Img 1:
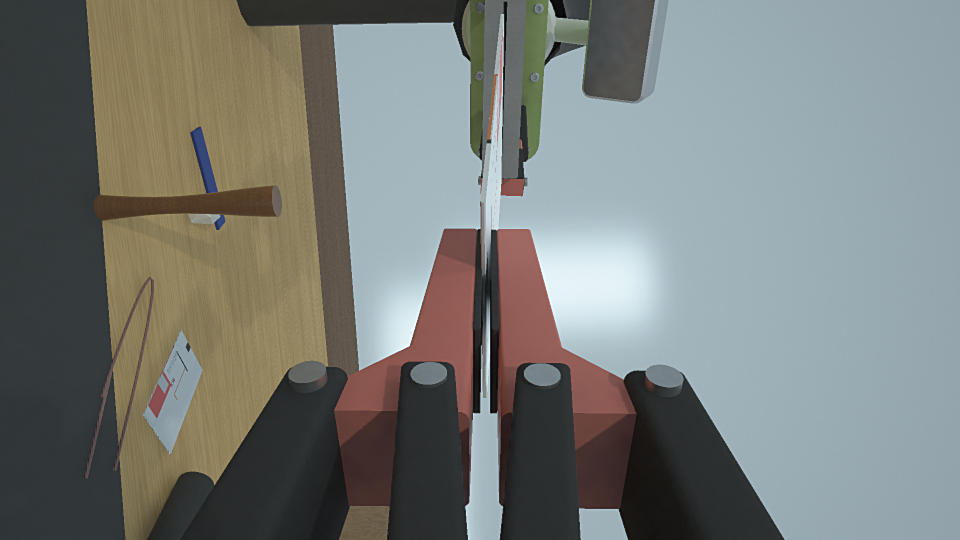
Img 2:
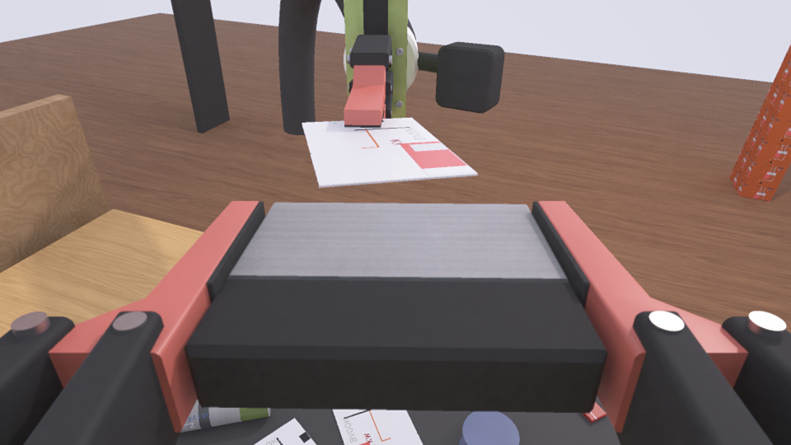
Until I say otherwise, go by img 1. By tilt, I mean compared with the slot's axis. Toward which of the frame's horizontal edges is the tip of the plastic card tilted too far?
Toward the top edge
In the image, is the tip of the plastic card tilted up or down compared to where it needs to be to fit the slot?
up
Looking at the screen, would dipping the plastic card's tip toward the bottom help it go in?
Yes
